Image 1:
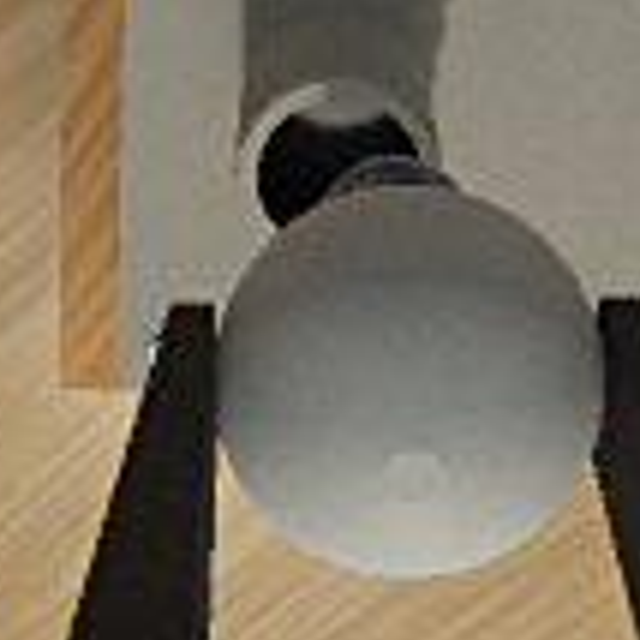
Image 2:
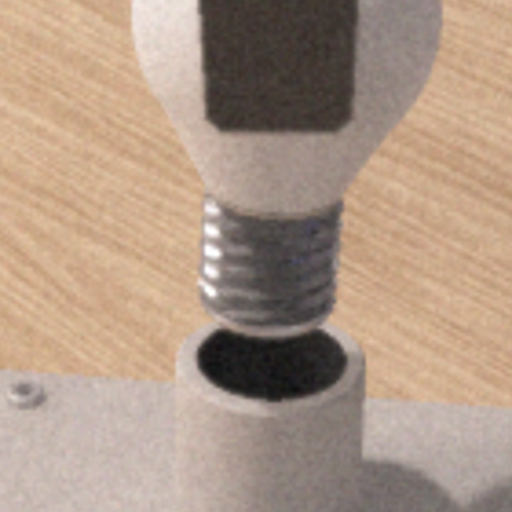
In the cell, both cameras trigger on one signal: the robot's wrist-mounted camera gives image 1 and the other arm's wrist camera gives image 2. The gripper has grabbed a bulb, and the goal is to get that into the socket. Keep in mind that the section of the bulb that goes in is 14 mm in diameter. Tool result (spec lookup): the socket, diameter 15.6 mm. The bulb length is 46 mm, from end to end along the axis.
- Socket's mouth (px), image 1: [338, 178]
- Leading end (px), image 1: [394, 225]
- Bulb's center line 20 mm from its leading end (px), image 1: [401, 318]
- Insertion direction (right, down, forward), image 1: [0.03, -0.51, 0.86]
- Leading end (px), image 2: [266, 303]
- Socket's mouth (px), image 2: [271, 358]
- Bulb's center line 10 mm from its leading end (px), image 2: [272, 214]
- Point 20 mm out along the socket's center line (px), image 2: [276, 186]
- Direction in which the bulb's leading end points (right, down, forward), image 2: [-0.06, 0.91, 0.40]
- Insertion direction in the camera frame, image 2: [-0.03, 0.91, 0.42]
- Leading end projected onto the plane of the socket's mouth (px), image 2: [264, 384]
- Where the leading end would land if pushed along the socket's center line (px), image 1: [389, 184]
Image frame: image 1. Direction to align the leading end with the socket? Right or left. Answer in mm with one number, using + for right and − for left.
-5
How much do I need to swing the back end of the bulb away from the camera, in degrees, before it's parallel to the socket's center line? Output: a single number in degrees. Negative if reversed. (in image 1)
+2
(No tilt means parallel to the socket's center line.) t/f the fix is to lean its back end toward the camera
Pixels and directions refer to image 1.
false
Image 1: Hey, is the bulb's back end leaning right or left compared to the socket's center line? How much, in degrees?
1° left
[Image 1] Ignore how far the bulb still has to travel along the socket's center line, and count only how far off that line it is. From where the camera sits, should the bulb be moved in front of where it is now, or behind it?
in front
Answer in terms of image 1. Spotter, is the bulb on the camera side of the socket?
No
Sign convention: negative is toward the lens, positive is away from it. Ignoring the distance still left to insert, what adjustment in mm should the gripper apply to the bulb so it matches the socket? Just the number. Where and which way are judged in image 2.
5
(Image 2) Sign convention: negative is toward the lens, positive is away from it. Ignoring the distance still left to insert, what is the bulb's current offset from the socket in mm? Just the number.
-5
